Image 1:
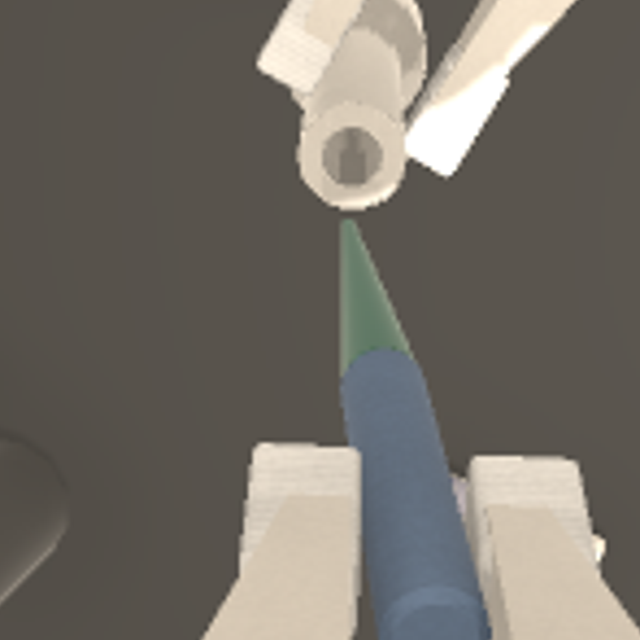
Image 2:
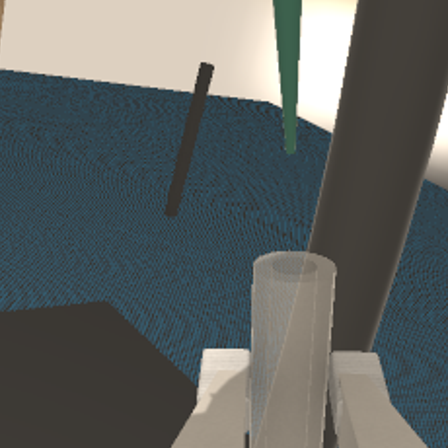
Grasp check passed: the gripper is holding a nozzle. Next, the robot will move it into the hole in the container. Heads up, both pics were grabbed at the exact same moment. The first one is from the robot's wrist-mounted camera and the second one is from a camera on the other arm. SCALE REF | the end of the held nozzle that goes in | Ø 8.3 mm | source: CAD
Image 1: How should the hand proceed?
Tilt the nozzle's tail end 4 degrees left, pivoting on its tip. Move the nozzle 3.5 mm toward the camera. Then slide it straight in.
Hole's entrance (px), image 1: (352,156)
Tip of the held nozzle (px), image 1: (348,224)
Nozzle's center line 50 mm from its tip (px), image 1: (379,372)
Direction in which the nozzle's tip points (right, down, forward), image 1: [-0.03, -0.38, 0.92]
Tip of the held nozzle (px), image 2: (290,153)
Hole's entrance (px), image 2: (294,265)
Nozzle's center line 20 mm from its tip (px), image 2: (288,35)
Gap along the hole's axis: 20.5 mm
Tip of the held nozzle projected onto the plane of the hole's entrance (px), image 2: (286,259)
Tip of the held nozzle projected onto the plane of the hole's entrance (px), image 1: (349,180)
